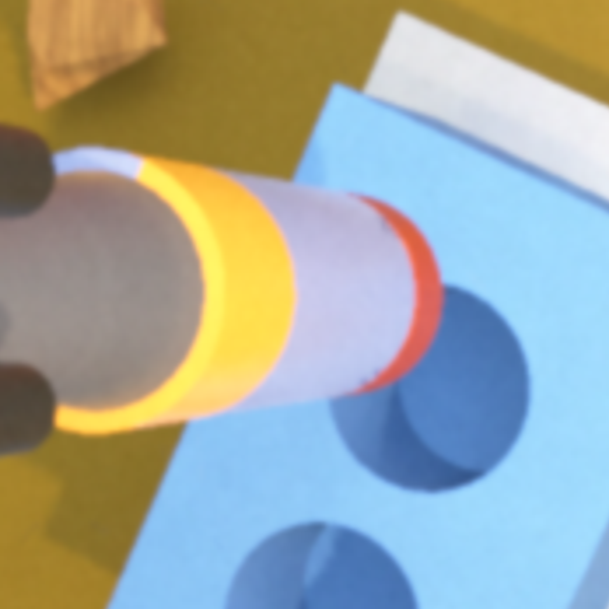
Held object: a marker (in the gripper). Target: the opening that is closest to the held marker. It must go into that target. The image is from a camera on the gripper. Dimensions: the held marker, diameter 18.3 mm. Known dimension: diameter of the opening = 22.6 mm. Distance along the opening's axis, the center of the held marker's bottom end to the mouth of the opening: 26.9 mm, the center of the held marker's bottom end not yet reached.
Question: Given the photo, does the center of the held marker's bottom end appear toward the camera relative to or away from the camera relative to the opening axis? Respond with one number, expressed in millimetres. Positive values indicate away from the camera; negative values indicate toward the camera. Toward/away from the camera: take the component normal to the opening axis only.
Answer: -1.7
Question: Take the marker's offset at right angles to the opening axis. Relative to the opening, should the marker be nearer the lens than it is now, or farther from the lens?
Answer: Farther
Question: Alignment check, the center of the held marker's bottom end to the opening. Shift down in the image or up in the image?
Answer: Down
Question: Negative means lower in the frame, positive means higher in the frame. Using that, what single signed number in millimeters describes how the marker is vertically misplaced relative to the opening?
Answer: +9.8 mm
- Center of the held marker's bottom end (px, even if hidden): [349, 293]
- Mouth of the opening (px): [427, 387]
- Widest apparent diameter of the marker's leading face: 177 px
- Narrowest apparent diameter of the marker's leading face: 168 px
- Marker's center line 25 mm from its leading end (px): [242, 292]
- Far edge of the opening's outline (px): [327, 394]
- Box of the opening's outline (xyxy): [327, 282, 530, 492]
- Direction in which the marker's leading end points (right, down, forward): [0.18, -0.05, 0.98]
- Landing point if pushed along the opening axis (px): [436, 294]
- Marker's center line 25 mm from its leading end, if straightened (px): [240, 292]
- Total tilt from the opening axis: 0°
